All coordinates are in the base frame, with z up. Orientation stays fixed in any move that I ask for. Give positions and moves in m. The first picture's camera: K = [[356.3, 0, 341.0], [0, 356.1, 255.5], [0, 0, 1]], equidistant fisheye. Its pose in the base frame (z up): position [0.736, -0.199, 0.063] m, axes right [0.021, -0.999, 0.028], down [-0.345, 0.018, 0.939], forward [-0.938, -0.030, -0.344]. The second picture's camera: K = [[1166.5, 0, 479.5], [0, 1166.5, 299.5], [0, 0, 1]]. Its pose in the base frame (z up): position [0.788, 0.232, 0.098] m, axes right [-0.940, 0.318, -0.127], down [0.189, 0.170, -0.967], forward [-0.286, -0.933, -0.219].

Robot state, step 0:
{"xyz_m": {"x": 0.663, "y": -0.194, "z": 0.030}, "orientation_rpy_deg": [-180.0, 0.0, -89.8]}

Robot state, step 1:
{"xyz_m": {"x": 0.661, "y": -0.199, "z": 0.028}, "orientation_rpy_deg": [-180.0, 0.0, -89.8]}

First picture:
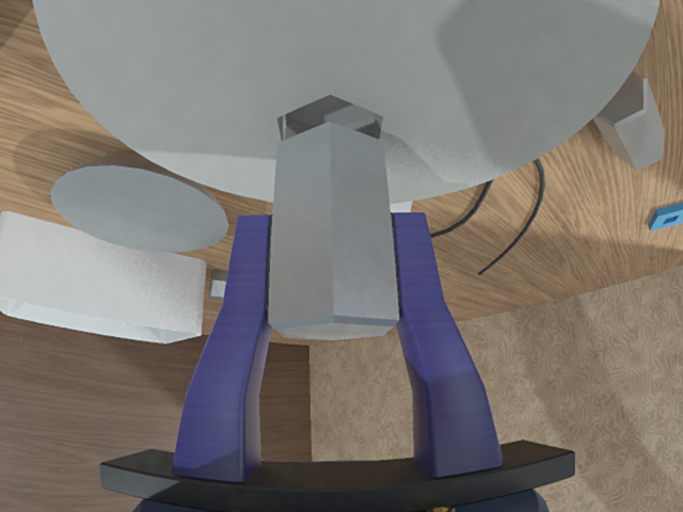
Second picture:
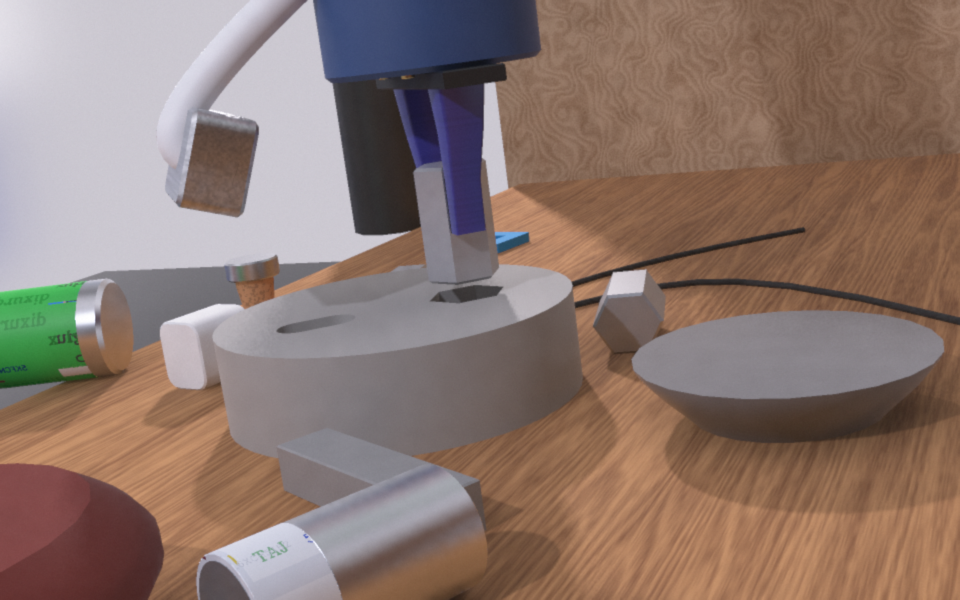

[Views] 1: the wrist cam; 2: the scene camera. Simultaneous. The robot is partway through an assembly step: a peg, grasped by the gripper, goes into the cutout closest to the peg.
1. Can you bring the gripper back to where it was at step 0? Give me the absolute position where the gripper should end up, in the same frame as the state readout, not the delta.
{"x": 0.663, "y": -0.194, "z": 0.030}
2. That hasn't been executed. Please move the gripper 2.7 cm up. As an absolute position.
{"x": 0.661, "y": -0.199, "z": 0.055}
